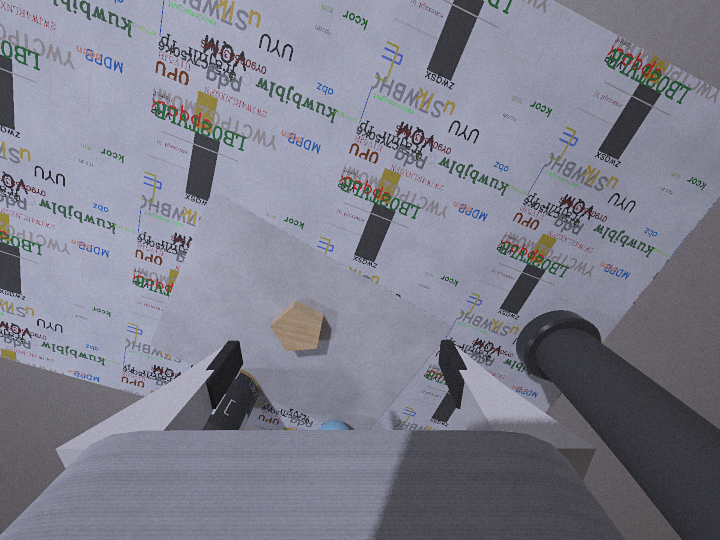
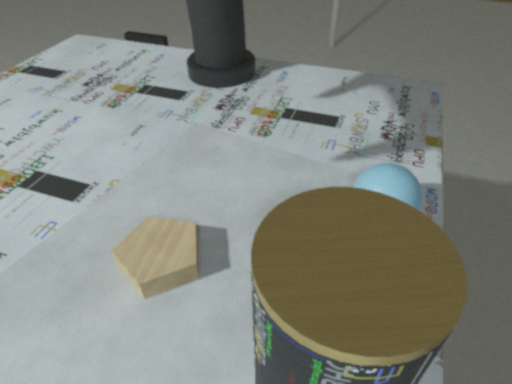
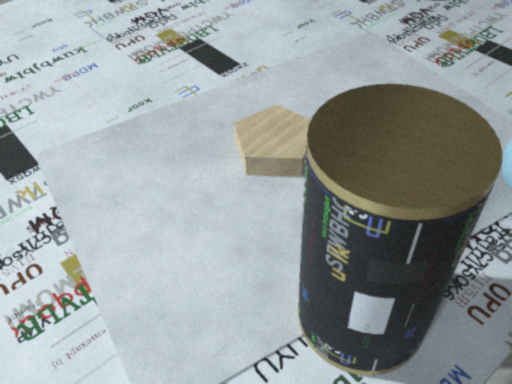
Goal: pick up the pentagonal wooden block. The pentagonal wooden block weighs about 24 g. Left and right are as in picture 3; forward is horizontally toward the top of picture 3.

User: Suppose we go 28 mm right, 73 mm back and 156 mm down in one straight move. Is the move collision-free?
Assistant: Yes
